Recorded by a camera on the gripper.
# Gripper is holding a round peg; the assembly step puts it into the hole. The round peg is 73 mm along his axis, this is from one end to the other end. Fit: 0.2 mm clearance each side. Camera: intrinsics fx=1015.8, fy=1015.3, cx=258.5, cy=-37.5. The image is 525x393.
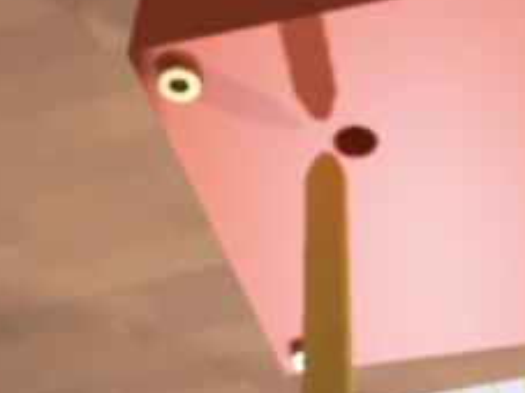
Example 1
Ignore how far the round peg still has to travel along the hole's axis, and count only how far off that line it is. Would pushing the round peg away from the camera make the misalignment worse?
No

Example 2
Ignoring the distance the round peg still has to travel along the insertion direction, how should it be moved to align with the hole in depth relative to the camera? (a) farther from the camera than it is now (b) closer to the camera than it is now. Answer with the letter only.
a

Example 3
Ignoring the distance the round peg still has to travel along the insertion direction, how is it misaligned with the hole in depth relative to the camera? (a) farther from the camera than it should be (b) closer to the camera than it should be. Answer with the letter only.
b

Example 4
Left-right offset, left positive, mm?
4 mm

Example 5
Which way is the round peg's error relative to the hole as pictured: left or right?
Left

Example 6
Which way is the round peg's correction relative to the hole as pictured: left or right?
Right
